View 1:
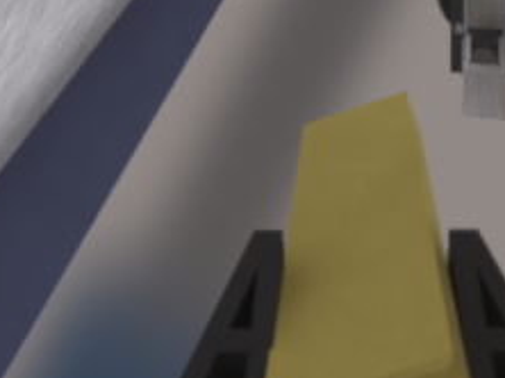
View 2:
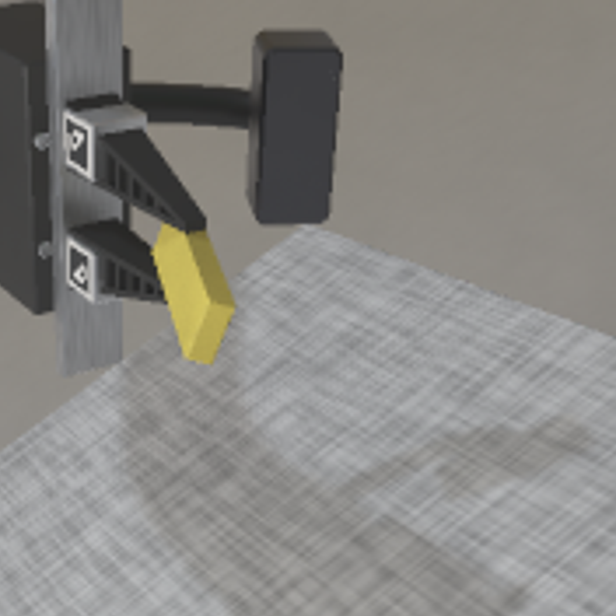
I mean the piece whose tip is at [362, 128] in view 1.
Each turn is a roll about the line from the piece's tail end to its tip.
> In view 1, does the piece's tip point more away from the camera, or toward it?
away
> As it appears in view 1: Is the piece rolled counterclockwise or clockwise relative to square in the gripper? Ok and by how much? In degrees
18° counterclockwise
